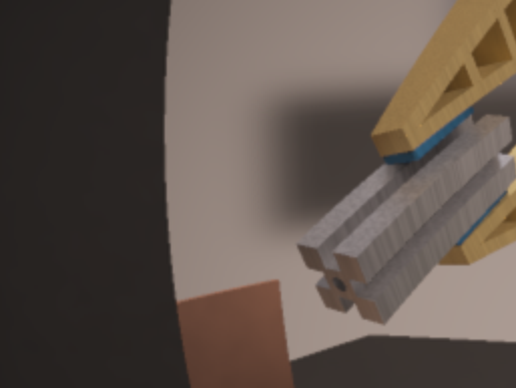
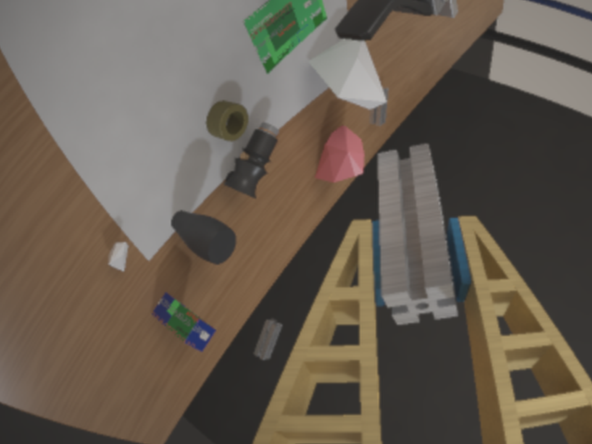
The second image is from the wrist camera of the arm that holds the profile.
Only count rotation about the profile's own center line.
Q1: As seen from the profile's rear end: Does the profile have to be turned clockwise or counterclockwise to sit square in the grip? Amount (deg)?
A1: Clockwise, 14°
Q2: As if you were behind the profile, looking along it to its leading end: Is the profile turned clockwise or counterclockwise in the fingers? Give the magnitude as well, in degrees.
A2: Counterclockwise, 14°
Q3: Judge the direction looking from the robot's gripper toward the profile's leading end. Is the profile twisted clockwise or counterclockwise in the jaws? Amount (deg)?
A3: Counterclockwise, 14°
